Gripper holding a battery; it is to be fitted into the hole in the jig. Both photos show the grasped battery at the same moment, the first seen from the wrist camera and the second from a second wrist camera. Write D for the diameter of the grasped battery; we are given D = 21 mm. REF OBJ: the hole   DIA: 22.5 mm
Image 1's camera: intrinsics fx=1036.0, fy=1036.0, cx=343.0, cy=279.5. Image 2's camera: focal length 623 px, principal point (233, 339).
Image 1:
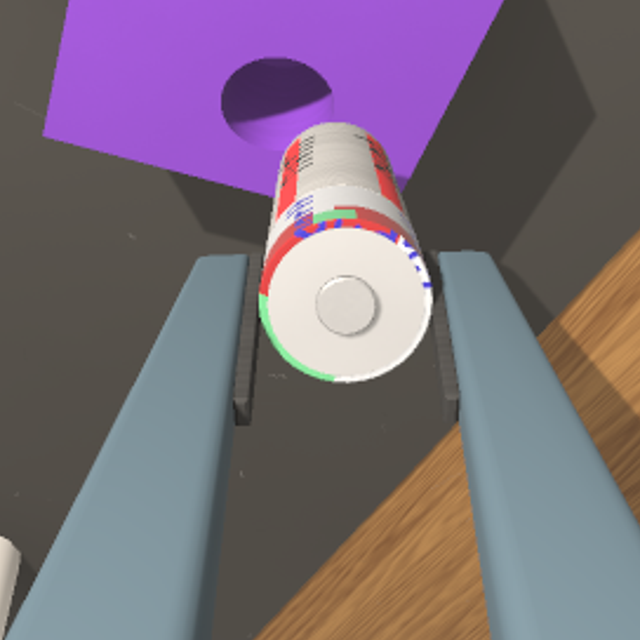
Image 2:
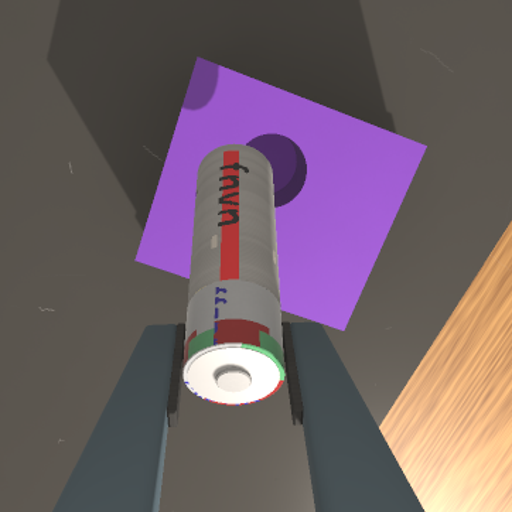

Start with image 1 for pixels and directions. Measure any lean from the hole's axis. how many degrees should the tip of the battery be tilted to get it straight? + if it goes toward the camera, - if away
+28°
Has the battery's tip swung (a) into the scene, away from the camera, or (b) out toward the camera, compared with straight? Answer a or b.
a
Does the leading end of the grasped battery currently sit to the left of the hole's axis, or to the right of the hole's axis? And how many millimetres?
11.4 mm right
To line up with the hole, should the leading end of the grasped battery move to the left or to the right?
Left
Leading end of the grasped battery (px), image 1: (335, 178)
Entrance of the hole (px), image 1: (277, 105)
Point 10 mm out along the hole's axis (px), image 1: (275, 137)
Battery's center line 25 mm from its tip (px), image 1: (338, 211)
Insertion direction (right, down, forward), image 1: [-0.01, -0.72, 0.70]
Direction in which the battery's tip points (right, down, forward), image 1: [-0.03, -0.31, 0.95]
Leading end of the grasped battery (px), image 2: (235, 176)
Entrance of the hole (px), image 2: (270, 171)
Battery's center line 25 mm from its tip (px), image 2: (234, 234)
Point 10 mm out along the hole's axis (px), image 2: (273, 175)
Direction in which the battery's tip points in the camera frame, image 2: [0.01, -0.76, 0.65]
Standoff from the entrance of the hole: 21.0 mm
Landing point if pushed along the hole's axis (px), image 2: (234, 168)
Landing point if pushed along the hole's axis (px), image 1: (335, 109)
